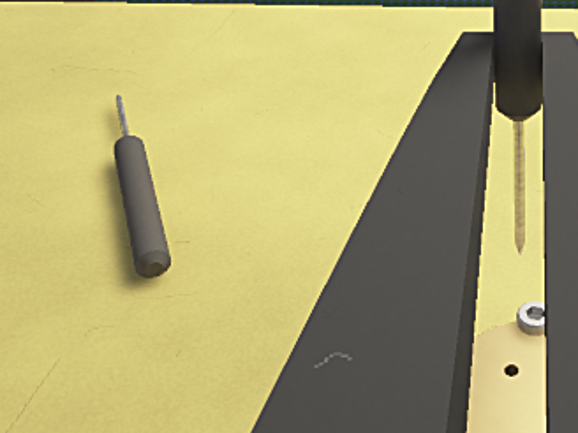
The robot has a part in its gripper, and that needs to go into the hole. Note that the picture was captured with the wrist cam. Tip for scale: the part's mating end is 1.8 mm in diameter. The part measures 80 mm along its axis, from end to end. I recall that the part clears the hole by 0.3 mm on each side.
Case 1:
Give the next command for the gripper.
Swing the part's rear end 2.8° right and 3.3° toward the camera, pivoting on its bottom. Shift the part 12 mm toward the camera. Then push it straight in.

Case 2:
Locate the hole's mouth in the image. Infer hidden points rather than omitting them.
(511,370)

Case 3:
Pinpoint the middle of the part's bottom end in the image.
(520,255)

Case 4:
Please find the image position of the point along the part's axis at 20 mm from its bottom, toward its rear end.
(519,155)

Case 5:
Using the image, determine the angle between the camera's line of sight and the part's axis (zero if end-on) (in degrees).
52.5

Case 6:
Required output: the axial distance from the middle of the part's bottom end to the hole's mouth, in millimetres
14

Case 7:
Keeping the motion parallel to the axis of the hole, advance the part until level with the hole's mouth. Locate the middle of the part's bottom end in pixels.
(516,317)
